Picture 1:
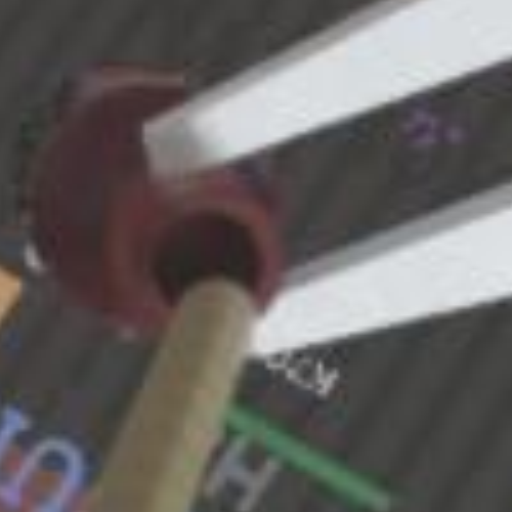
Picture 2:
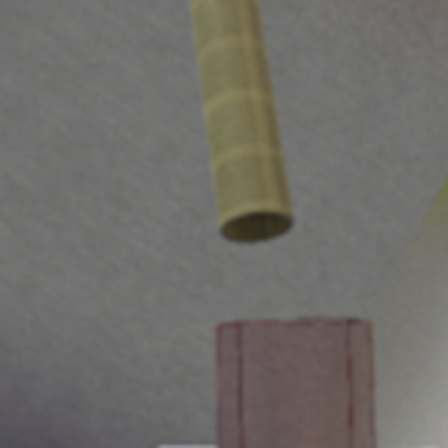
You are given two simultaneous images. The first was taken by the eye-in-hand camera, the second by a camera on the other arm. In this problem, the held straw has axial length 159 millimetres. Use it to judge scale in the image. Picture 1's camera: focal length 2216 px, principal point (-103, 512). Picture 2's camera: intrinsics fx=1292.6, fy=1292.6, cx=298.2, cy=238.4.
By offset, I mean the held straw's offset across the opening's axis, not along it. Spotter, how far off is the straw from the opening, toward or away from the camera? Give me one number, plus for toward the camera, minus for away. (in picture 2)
-2 mm
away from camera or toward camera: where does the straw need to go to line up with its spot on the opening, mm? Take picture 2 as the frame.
toward camera, 2 mm
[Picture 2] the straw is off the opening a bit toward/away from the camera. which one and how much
away, 2 mm
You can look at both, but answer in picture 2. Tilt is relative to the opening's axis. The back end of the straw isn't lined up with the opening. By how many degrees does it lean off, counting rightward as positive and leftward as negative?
-7°
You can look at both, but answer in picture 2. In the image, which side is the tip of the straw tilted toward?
Right
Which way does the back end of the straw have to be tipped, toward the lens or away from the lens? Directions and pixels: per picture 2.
Toward the lens
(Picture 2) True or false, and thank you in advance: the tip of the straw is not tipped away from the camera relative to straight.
True
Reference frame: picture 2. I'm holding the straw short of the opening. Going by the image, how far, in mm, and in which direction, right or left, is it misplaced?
4 mm, left
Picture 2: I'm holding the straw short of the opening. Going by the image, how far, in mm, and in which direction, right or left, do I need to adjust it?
4 mm, right
